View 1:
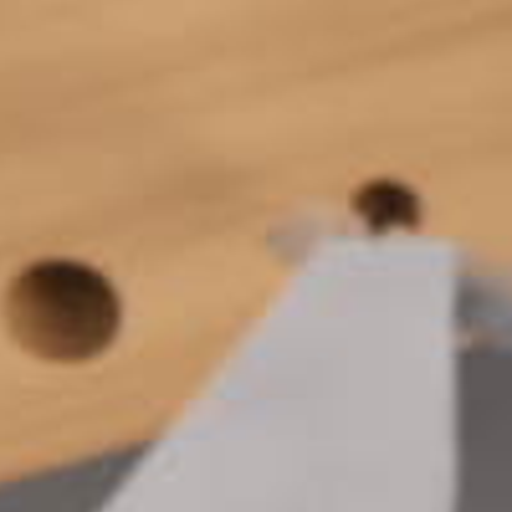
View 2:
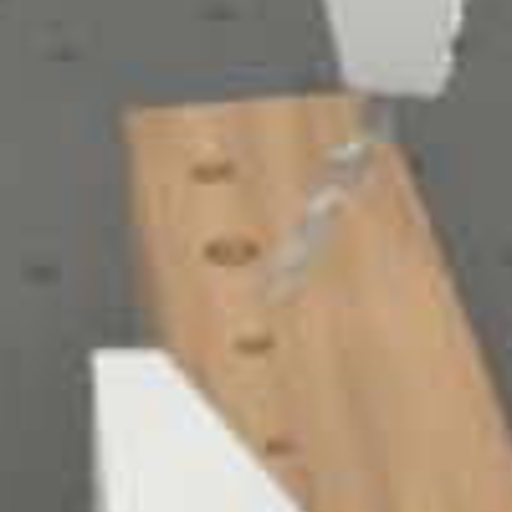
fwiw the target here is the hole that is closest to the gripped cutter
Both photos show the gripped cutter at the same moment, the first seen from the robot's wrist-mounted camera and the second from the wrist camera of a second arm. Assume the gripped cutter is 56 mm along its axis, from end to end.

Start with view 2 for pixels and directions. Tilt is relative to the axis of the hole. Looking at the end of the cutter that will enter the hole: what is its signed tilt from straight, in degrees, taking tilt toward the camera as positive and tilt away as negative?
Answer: -21°

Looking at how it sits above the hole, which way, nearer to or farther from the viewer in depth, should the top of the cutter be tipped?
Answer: Away from the viewer

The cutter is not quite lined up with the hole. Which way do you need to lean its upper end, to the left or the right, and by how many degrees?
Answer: To the left, 20°

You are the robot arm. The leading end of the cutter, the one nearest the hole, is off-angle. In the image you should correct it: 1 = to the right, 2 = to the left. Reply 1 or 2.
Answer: 1

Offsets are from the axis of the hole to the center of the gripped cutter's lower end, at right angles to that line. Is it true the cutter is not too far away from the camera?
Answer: No
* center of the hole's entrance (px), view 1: (384, 214)
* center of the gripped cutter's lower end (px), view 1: (291, 230)
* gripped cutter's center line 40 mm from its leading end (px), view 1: (490, 298)
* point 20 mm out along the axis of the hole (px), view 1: (372, 411)
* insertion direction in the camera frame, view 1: [0.00, -0.47, 0.88]
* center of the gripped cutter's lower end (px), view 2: (271, 289)
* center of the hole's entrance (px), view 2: (252, 342)
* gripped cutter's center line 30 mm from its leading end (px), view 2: (374, 120)
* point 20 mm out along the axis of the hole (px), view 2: (249, 182)
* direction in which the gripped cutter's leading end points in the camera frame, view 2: [-0.24, 0.54, 0.80]
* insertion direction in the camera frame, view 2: [0.08, 0.83, 0.55]
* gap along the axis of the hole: 4 mm
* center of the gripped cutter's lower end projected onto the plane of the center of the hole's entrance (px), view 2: (272, 319)
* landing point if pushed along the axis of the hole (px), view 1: (295, 193)

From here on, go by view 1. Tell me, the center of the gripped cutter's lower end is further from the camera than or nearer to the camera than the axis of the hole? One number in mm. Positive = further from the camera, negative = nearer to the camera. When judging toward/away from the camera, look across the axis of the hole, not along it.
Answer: -1
